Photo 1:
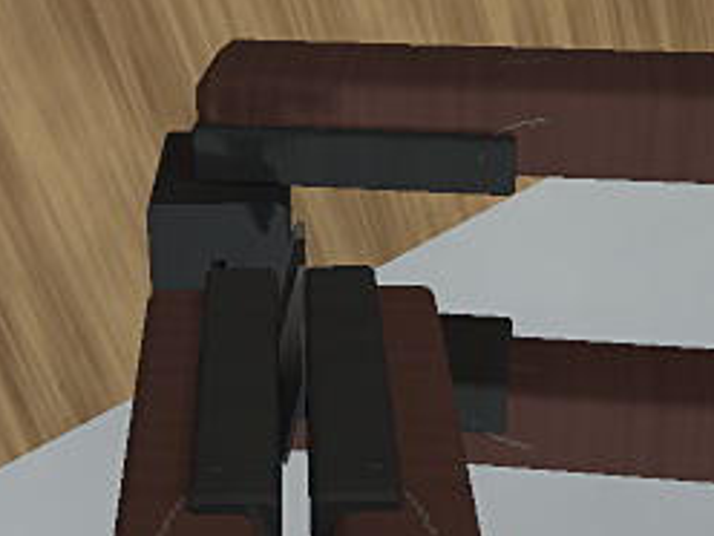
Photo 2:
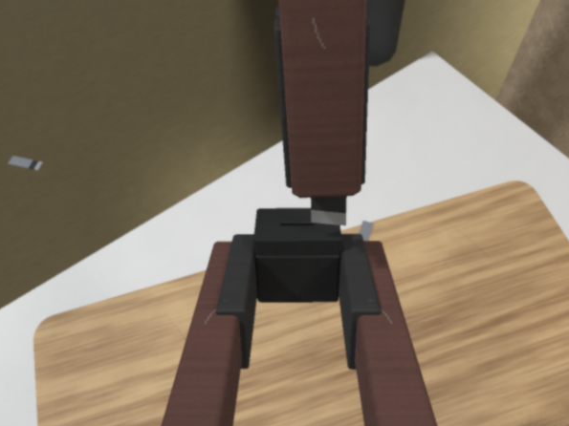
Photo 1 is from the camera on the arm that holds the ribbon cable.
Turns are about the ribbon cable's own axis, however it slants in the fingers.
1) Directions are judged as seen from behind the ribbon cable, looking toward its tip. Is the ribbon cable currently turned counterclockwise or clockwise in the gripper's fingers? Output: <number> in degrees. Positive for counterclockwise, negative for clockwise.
-14
